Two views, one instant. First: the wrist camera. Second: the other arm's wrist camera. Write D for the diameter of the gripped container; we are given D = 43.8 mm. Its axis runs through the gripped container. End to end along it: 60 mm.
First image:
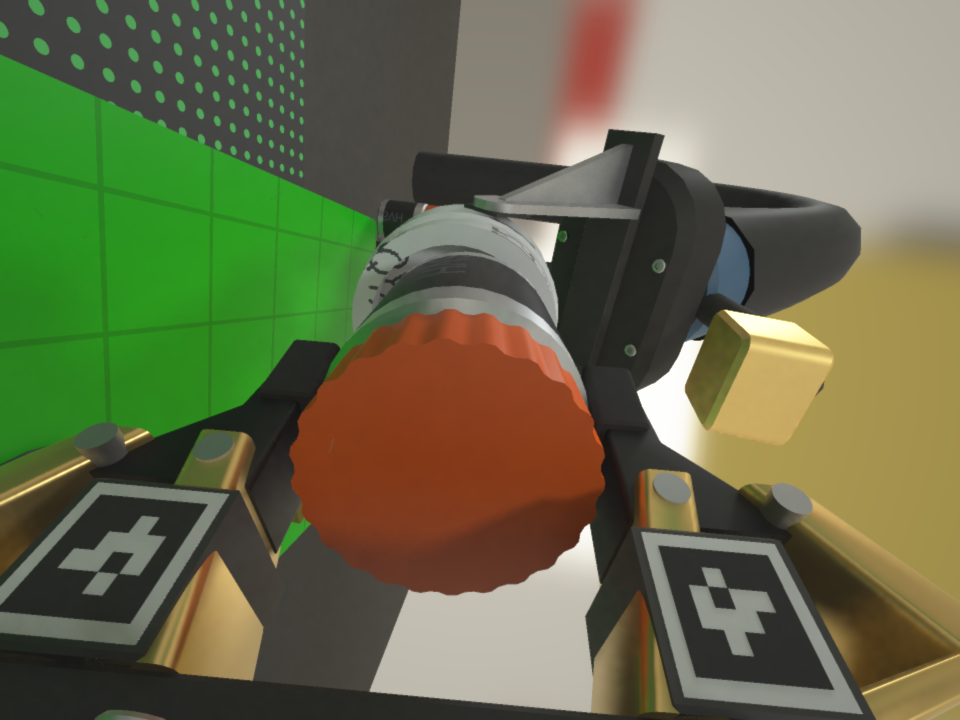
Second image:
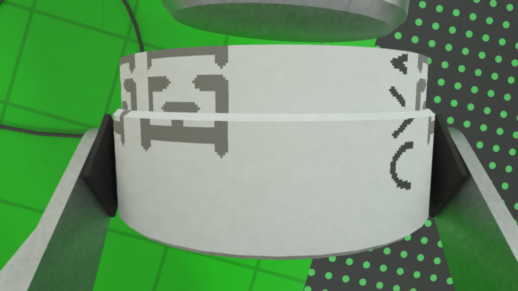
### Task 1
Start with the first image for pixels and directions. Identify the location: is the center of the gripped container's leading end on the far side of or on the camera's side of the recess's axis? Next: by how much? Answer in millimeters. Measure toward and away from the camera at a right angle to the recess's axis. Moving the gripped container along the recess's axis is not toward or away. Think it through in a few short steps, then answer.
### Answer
The first image: leading end at (464, 335), recess at (453, 329)
The second image: leading end at (281, 27), recess at (271, 65)
Let g be the gap along the axis, d the offset away from the first image's camera, and s the offset to the right in the first image
s ≈ 3.3 mm
In the first image it looks 0.7 mm out along the axis: 0.4 g + 0.92 d - 0.03 s = 0.7
In the second image it looks 6.8 mm out along the axis: 1.0 g - 0.01 d + 0.09 s = 6.8
Solving: g = 6.5 mm, d = -2.0 mm
Answer: camera's side, 2.0 mm
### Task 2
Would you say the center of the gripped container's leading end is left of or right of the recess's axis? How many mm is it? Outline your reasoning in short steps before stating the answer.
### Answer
Leading end at (464, 335), recess at (453, 329)
Gap along the axis ≈ 6.6 mm
Pushed straight in, it lands at (466, 326)
Its miss has a component of 12.0 px right
Scale that way ≈ 3.61 px/mm
Offset = 12.0 / 3.61 = 3.3 mm
Answer: right, 3.3 mm
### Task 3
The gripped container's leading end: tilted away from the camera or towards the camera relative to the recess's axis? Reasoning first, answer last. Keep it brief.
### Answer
If it were straight, the gripped container would be seen about 24° from end-on
It's seen about 20° from end-on
Its back end leans 24 - 20 = 4° towards the camera, so its leading end points away from the camera
Answer: away
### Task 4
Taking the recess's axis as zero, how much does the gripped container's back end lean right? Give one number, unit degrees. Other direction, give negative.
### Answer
1
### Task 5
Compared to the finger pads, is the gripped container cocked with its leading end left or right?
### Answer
left
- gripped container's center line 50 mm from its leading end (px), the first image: (452, 444)
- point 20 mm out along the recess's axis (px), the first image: (444, 361)
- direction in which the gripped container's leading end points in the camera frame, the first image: [0.00, -0.39, 0.92]
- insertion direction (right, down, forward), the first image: [0.05, -0.45, 0.89]
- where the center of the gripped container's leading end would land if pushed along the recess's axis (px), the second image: (280, 63)
